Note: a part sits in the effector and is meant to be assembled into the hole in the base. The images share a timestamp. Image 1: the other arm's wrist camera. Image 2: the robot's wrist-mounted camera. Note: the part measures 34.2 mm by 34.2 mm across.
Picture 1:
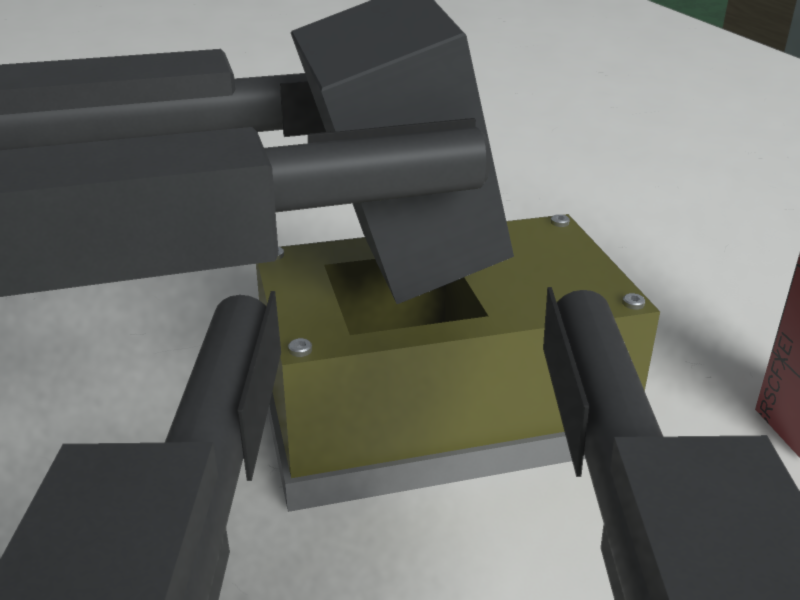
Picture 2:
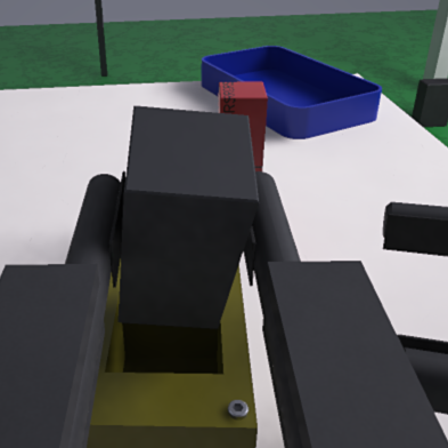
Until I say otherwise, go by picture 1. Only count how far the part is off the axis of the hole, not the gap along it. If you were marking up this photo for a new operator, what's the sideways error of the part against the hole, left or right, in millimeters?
Right, 9 mm
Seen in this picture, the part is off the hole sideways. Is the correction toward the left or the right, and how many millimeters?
Toward the left, 9 mm
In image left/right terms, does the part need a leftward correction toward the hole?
Yes
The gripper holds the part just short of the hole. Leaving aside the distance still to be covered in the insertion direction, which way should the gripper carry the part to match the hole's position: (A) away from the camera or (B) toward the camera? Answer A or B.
B
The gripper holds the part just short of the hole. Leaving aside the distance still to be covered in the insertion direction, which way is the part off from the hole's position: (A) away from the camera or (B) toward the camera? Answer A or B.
A
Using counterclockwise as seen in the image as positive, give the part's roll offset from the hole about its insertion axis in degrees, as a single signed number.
2
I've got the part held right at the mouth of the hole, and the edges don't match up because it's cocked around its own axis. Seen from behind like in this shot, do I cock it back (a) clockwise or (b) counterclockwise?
a
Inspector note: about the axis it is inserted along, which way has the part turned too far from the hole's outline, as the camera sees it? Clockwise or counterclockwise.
counterclockwise
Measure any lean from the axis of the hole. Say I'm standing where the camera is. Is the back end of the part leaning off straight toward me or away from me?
Toward
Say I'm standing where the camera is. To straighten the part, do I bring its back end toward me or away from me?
Away
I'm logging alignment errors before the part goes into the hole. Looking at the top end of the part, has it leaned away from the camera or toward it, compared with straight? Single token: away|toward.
toward
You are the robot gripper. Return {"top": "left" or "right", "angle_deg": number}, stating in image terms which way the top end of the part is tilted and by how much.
{"top": "left", "angle_deg": 14}
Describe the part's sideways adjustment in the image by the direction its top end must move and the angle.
Right, 14°
